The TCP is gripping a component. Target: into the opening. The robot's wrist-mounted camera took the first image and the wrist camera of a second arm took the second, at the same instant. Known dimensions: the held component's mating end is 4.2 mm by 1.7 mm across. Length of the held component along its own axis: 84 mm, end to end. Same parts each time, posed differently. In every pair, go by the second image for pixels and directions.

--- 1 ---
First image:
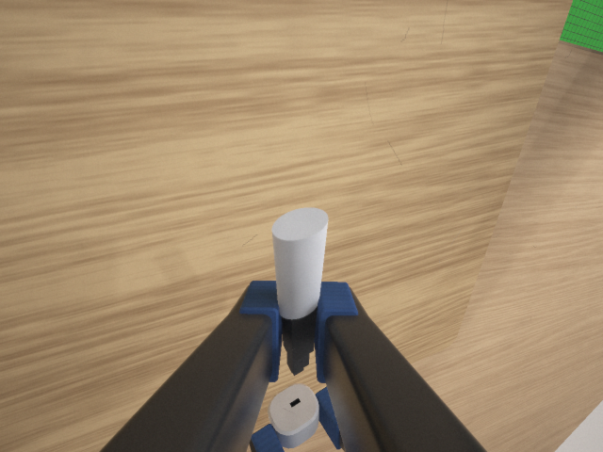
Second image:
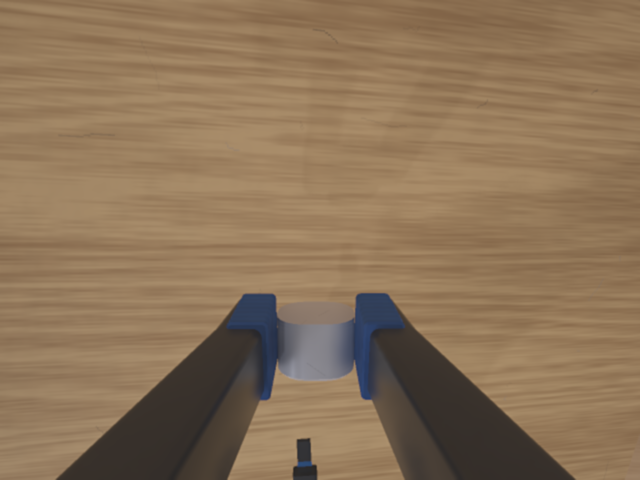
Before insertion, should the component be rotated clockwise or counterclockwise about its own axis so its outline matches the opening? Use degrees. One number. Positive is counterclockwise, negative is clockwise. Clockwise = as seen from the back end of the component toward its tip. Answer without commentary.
1
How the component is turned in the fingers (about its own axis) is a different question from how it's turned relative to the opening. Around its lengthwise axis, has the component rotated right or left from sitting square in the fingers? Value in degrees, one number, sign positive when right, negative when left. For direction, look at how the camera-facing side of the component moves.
-30
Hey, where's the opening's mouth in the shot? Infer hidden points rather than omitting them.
[310, 363]
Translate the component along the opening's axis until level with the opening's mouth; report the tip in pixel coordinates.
[303, 363]
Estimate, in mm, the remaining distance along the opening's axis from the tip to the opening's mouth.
24.6 mm

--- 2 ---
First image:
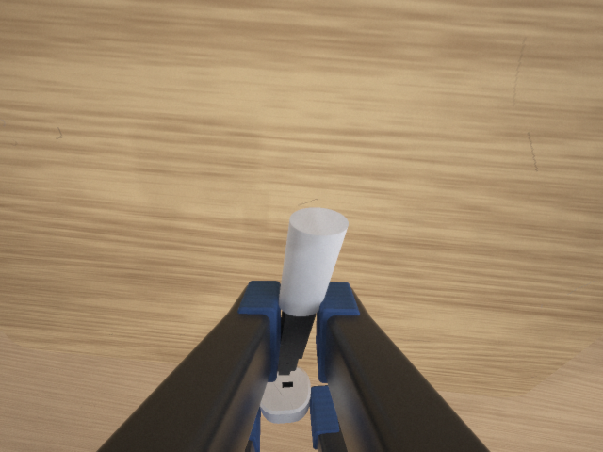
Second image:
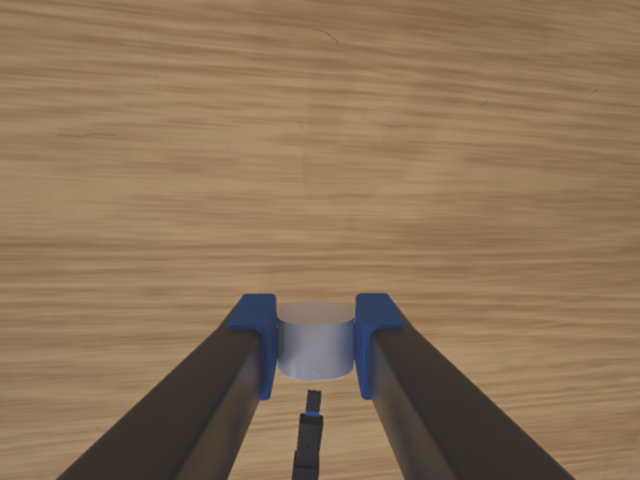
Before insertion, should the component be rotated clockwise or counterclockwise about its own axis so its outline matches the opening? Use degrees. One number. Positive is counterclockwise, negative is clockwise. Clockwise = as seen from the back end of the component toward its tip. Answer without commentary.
0
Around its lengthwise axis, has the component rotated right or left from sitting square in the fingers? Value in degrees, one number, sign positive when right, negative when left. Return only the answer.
-4
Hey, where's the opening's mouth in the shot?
[310, 363]
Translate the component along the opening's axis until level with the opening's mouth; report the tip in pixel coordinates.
[314, 361]
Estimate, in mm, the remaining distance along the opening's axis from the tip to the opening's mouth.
9.8 mm

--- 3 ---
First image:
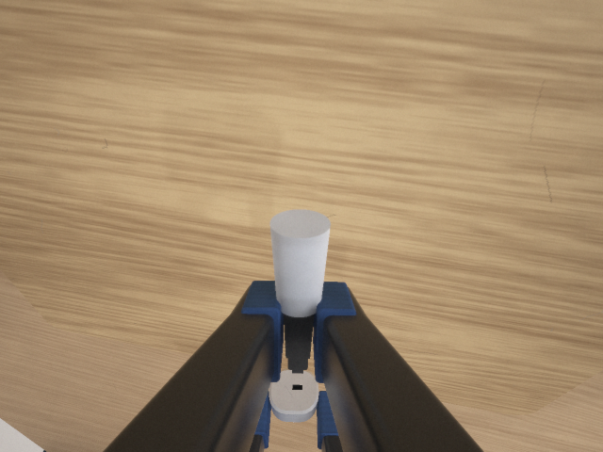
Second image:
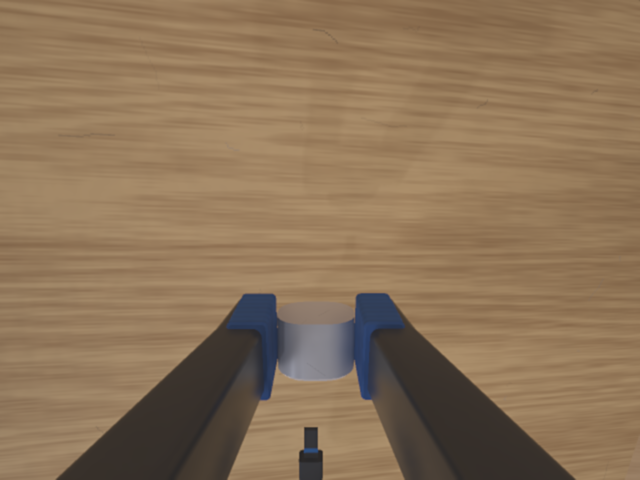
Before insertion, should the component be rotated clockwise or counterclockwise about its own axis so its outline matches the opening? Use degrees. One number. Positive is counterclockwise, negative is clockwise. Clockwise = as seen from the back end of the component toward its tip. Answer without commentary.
0
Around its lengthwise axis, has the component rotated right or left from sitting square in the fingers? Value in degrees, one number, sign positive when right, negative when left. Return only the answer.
0
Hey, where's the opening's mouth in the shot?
[310, 363]
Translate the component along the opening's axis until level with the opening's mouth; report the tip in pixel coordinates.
[310, 363]
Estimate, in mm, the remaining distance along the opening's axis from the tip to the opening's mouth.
20.8 mm
